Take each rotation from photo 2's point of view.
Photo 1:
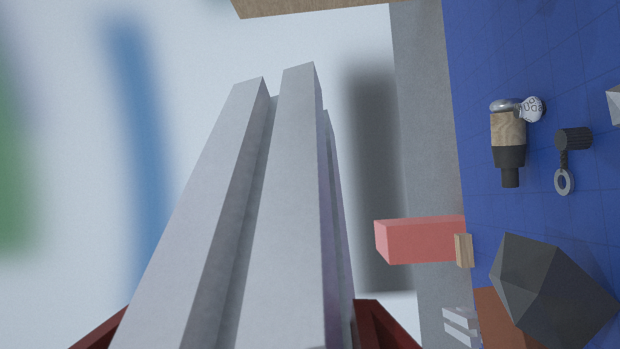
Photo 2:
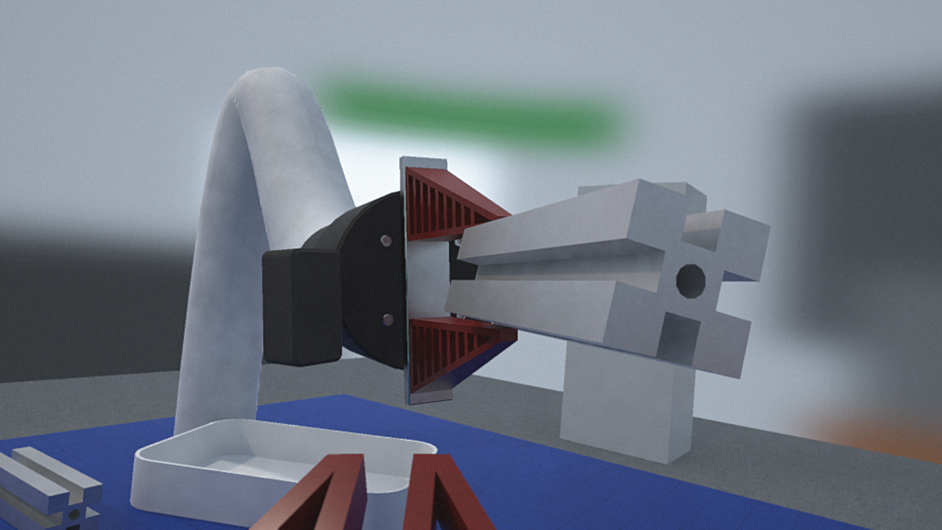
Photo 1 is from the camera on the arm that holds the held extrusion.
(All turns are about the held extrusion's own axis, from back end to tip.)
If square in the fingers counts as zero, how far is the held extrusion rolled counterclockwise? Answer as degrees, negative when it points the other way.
-16
